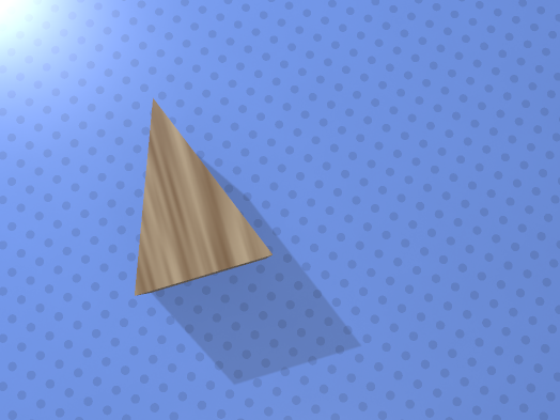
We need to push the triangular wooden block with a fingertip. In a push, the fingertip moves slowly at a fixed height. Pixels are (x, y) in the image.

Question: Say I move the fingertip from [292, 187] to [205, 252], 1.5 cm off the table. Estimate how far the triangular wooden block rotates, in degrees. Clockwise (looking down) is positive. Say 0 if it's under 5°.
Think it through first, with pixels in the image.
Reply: In the image, it goes mostly left.
The center of mass is at [190, 220].
The push's line passes below the center of mass.
Pushing left, below the center of mass, turns it clockwise.
Answer: 36
